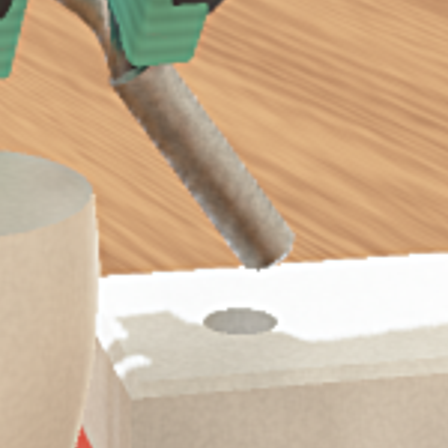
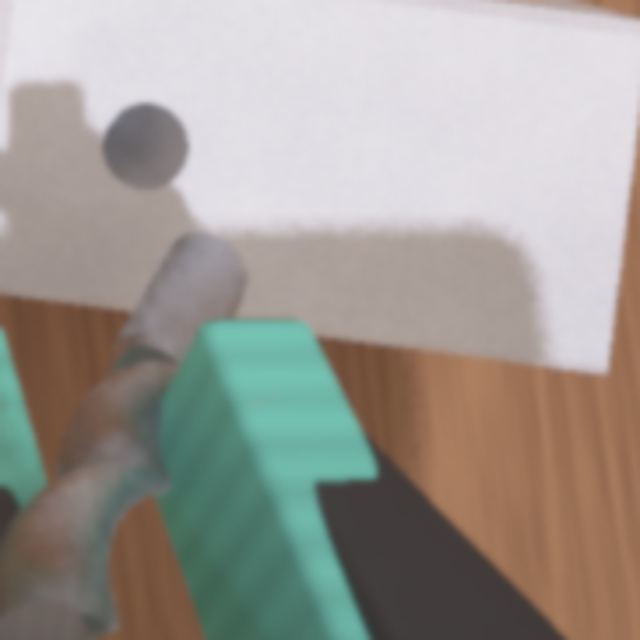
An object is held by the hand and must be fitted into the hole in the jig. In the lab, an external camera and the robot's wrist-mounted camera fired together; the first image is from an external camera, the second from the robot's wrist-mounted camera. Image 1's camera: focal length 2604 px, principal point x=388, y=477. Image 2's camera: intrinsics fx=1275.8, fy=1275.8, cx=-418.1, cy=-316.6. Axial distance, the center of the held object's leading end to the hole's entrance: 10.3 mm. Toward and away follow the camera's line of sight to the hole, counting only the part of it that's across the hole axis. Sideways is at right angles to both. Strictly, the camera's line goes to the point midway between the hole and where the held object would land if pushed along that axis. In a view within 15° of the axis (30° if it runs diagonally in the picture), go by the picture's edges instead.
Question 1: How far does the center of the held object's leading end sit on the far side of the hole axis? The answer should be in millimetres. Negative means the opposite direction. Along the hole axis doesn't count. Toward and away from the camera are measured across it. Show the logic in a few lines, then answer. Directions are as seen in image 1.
Image 1: leading end at x=272, y=254, hole at x=240, y=321
Image 2: leading end at x=208, y=267, hole at x=146, y=146
Let g be the gap along the axis, d the offset away from image 1's camera, and s the offset to the right in image 1
s ≈ 3.5 mm
In image 1 it looks 7.3 mm out along the axis: 0.93 g + 0.36 d = 7.3
In image 2 it looks 5.3 mm across the axis (down is positive): -0.97 d - 0.26 s = 5.3
Solving: g = 10.3 mm, d = -6.4 mm
So: -6.4

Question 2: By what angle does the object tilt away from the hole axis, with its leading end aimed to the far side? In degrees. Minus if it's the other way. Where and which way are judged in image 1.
10

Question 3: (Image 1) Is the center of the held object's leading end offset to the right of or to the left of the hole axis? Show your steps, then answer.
Leading end at x=272, y=254, hole at x=240, y=321
Gap along the axis ≈ 10.3 mm
Pushed straight in, it lands at x=271, y=342
Its miss has a component of 30.9 px right
Scale that way ≈ 8.88 px/mm
Offset = 30.9 / 8.88 = 3.5 mm
So: Right

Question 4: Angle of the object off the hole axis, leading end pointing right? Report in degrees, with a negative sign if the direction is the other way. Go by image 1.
33
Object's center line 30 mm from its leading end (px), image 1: x=118, y=43
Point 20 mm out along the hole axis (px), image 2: x=257, y=230
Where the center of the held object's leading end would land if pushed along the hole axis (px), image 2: x=154, y=220
